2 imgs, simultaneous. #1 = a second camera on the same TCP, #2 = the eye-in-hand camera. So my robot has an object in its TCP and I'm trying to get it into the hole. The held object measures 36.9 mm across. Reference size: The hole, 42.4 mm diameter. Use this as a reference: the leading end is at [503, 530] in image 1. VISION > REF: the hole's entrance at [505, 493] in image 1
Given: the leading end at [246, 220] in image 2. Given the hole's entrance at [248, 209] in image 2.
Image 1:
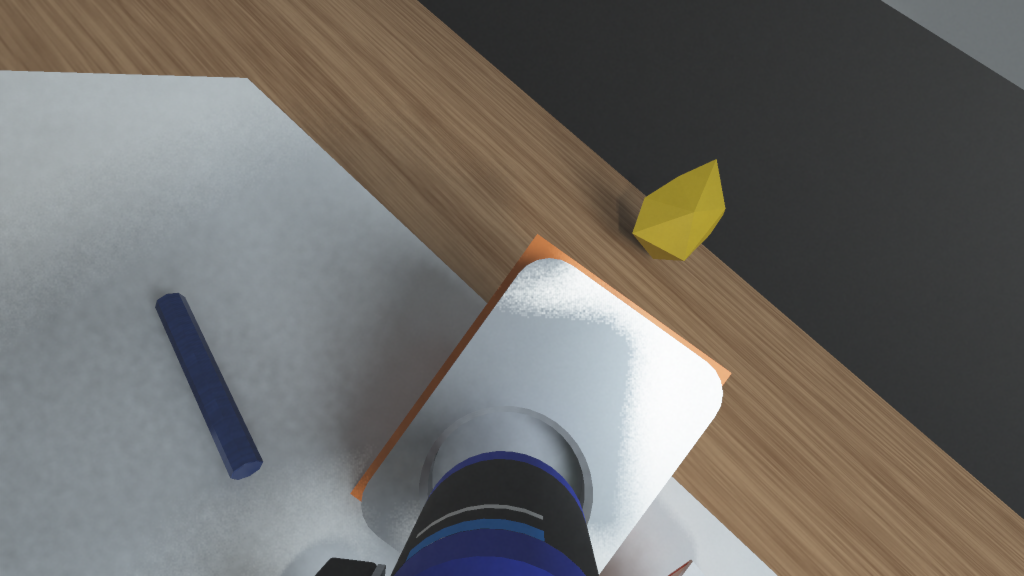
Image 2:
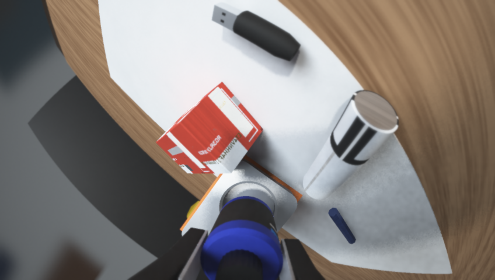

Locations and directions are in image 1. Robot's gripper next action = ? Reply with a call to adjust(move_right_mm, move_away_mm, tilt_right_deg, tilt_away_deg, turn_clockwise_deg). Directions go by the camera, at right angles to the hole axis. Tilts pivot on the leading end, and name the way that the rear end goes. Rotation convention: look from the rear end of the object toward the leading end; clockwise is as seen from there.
adjust(-0.4, 0.1, 0, 0, 0)
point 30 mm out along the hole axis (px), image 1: [500, 542]
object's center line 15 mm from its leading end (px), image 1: [500, 562]
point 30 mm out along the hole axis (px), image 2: [246, 224]
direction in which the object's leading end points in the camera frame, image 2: [0.04, 0.00, 1.00]
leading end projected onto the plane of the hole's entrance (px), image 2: [247, 209]
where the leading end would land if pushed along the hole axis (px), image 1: [507, 492]
